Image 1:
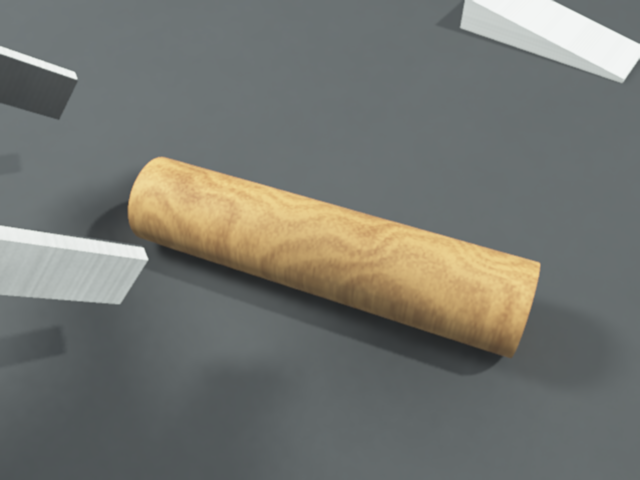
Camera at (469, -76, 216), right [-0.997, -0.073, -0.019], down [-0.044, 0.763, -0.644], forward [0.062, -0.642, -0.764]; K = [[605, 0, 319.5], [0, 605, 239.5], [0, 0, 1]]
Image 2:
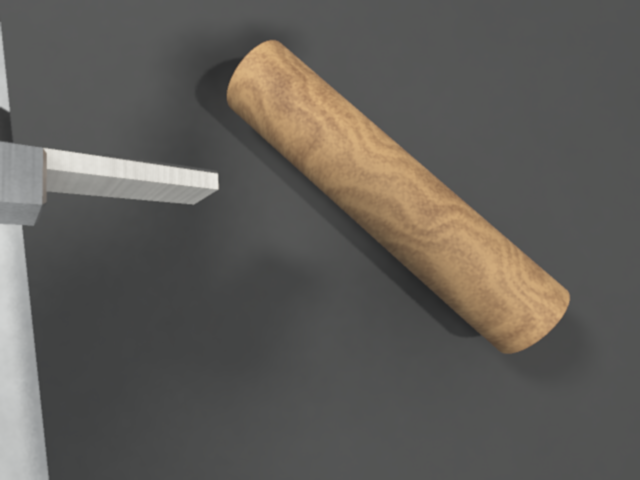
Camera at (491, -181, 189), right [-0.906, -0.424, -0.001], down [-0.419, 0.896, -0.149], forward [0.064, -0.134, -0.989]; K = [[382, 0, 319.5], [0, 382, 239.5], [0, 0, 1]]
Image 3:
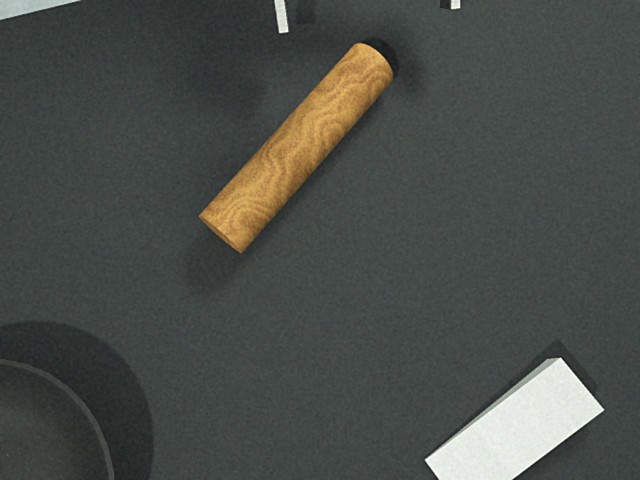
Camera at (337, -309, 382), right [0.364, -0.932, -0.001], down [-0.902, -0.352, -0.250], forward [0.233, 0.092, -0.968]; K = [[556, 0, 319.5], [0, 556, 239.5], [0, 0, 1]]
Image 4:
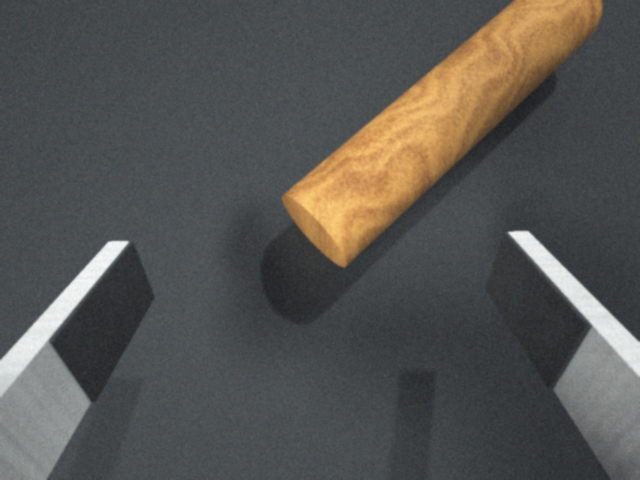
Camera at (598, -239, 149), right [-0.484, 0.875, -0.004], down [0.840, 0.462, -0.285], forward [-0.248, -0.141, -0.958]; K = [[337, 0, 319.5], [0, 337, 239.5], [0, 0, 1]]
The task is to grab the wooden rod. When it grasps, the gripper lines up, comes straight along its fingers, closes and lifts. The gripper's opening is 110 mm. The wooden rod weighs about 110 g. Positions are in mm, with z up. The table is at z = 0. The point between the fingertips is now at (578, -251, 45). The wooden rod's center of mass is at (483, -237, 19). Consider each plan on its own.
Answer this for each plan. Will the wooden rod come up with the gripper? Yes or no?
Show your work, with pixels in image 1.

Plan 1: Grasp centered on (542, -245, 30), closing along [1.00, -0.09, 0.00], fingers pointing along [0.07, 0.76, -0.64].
Open fingertips: (63, 197) and (313, 226)
Their height above the table: 30 mm
Way in: a finger hits the wooden rod at (319, 201).
Answer: No

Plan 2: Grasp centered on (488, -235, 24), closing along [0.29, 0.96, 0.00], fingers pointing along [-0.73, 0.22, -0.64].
Open fingertips: (255, 356) and (355, 160)
Their height above the table: 24 mm
Way in: clear.
The fingers overlap it by 36 mm from their tips.
Width at the pads: 37 mm
Once gripped, the pads press on it head-on.
Weight: about 110 g
Center of mass: (324, 249)
The pads can hold that.
Answer: Yes

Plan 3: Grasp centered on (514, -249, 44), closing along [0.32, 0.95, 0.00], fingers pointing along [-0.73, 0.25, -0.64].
Open fingertips: (177, 286) and (304, 105)
Their height above the table: 44 mm
Way in: clear.
The fingers overlap it by 4 mm from their tips.
They meet a corner or a slope.
That's too steep for friction to hold.
Answer: No

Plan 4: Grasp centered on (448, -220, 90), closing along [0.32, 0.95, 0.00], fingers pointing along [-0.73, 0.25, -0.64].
Open fingertips: (369, 283) and (472, 56)
Their height above the table: 90 mm
Way in: clear.
Between the pads: nothing. They close 57 mm to the side of it.
Answer: No

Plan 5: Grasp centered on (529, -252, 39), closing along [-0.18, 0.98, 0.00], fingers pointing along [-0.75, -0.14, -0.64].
Open fingertips: (217, 105) and (216, 294)
Their height above the table: 39 mm
Way in: clear.
The fingers overlap it by 13 mm from their tips.
They meet a corner or a slope.
That's too steep for friction to hold.
Answer: No

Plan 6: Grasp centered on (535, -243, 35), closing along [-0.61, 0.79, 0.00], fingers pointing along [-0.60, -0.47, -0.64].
Open fingertips: (144, 135) and (265, 298)
Their height above the table: 35 mm
Way in: clear.
The fingers overlap it by 13 mm from their tips.
They meet a corner or a slope.
That's too steep for friction to hold.
Answer: No
